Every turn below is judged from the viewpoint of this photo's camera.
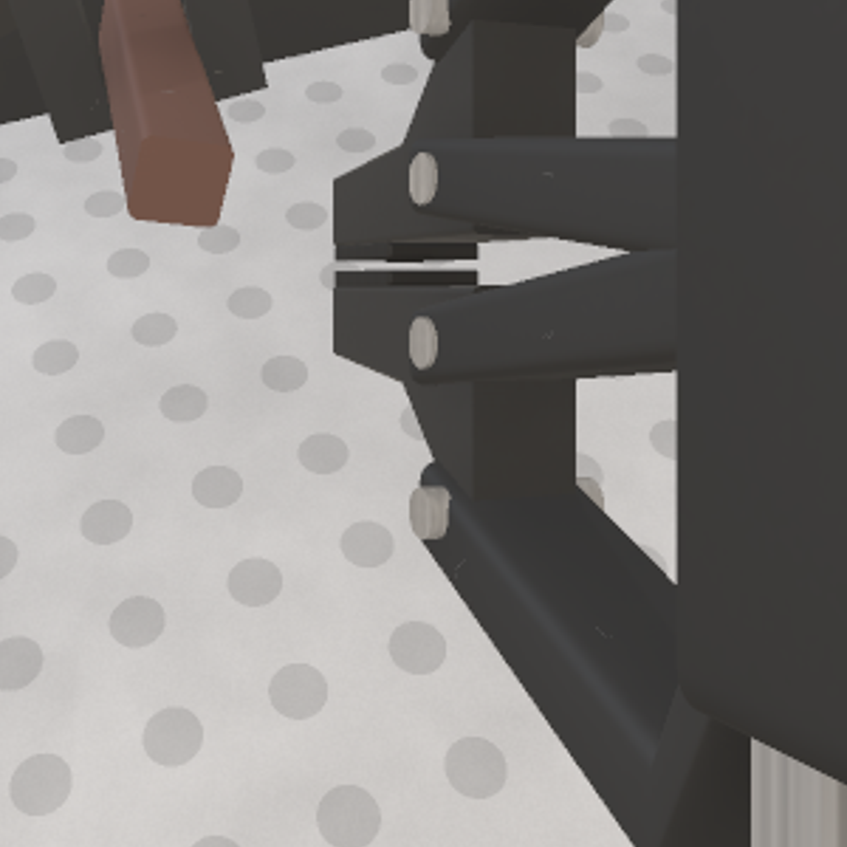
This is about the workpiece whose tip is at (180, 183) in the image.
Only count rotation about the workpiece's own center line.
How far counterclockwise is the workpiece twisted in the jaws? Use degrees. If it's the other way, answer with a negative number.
-26
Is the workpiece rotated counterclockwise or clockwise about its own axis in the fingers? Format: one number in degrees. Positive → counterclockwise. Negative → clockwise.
-26
